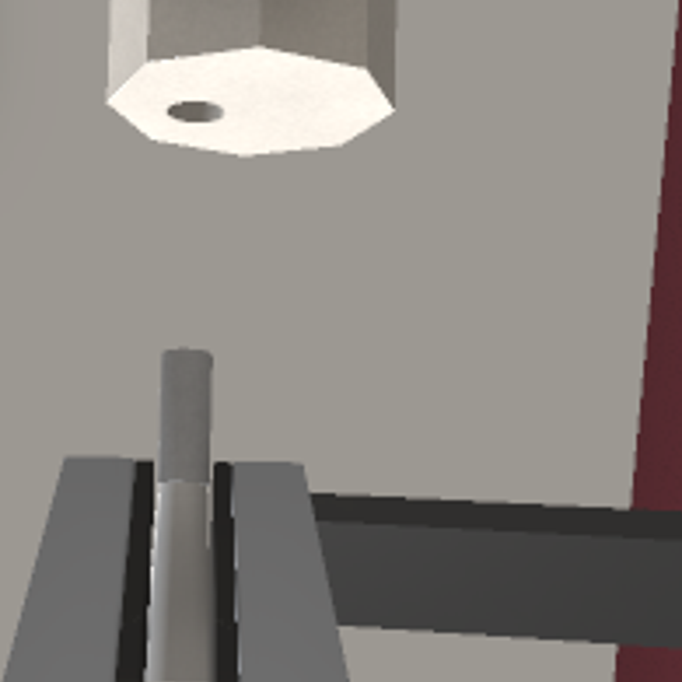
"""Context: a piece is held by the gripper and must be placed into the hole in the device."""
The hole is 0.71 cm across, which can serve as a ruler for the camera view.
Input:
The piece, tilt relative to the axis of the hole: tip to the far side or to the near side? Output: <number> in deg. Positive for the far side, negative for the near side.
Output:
0.0
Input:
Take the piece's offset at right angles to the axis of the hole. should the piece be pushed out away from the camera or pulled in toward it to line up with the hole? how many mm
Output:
pulled in toward the camera, 4.0 mm
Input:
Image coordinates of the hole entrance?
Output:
(195,112)
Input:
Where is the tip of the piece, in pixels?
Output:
(187,353)
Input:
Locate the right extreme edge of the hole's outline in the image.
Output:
(225,113)
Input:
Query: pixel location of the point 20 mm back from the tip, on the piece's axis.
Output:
(181,518)
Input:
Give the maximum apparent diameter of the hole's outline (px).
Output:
59
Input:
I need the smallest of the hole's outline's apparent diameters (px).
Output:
22
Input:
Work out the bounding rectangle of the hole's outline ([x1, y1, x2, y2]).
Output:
[166, 101, 225, 123]
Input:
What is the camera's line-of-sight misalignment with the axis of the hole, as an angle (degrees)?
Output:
68.9
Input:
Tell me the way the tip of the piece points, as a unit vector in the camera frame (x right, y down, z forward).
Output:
[0.03, -0.99, 0.13]
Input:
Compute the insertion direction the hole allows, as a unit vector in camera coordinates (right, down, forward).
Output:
[0.03, -0.99, 0.13]
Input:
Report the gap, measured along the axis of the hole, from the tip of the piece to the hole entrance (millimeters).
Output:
28.9
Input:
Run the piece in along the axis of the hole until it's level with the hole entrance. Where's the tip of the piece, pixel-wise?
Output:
(194,124)
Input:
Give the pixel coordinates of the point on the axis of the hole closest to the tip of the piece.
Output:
(188,347)
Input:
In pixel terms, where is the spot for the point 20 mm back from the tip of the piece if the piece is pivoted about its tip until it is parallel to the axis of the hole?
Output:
(181,518)
